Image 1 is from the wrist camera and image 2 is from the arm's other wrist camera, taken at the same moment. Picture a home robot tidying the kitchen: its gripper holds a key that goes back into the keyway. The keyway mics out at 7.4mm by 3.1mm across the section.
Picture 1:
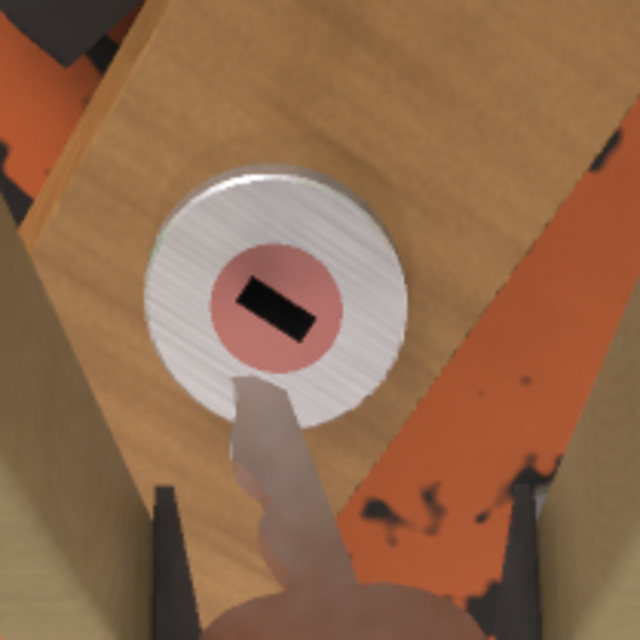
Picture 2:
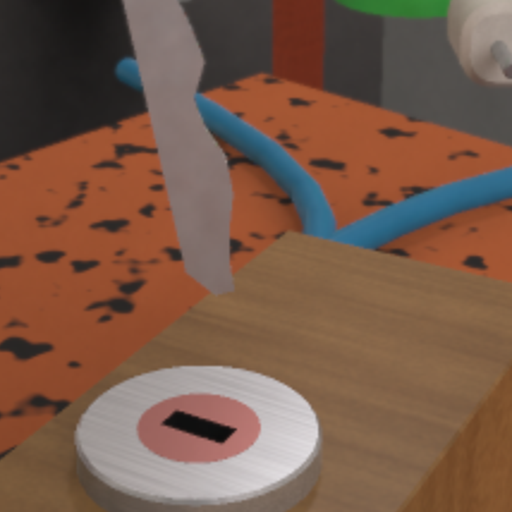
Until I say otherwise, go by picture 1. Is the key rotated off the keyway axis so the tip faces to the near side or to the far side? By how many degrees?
6.4° to the near side
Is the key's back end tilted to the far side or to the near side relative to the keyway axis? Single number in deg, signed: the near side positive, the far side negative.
-6.4
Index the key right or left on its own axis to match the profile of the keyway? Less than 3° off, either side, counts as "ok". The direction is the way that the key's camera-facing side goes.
right
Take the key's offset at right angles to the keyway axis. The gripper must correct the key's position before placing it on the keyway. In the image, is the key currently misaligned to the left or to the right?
To the left
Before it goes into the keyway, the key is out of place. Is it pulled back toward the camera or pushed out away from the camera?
Pushed out
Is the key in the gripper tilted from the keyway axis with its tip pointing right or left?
left
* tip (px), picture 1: (243,388)
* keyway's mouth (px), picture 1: (276,309)
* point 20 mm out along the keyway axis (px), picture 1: (273,393)
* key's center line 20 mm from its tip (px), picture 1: (286,511)
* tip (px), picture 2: (224,288)
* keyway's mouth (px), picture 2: (198,427)
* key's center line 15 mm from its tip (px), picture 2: (192,147)
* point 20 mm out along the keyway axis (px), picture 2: (196,249)
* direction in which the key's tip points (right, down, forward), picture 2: [0.21, 0.96, 0.17]
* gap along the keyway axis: 14.6 mm
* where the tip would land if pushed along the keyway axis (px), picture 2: (225,416)
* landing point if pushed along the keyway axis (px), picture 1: (247,328)
